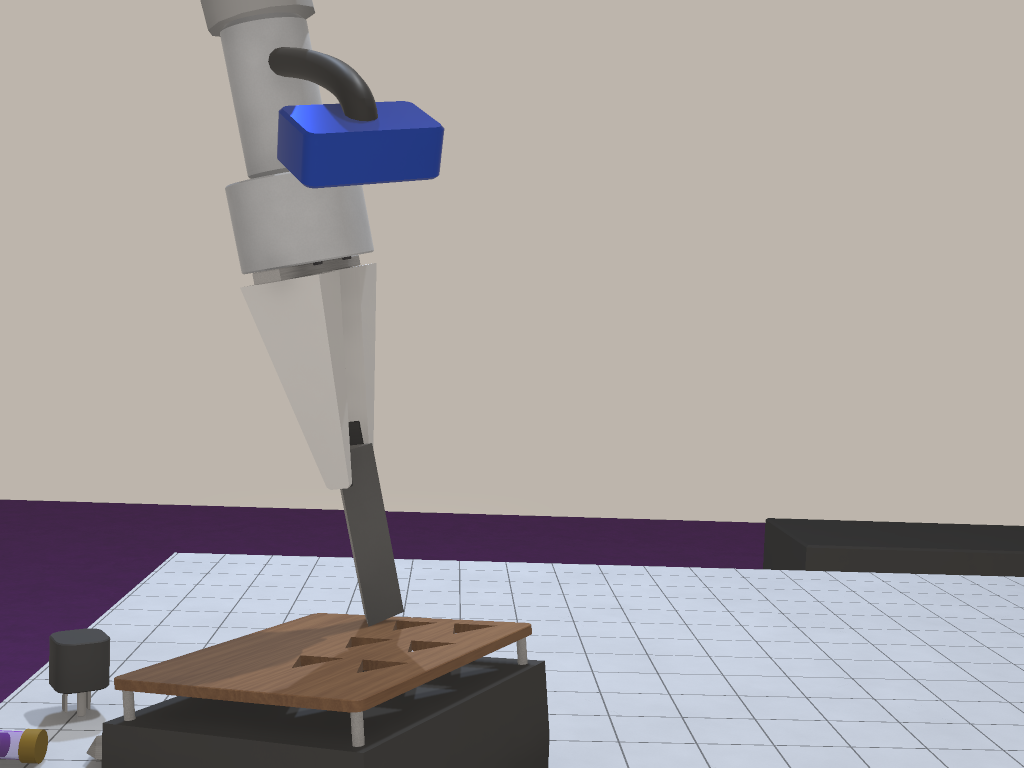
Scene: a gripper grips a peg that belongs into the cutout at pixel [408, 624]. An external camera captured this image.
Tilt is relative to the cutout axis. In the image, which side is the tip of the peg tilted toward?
Right

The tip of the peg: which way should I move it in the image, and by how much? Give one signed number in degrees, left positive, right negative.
6.9°

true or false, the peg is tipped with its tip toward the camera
false

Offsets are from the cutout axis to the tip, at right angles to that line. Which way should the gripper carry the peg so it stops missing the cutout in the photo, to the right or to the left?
It should carry it to the right.

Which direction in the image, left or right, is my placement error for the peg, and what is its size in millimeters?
Left, 15 mm

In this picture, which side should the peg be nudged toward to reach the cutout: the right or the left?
It should be nudged toward the right.

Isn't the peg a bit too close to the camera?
No
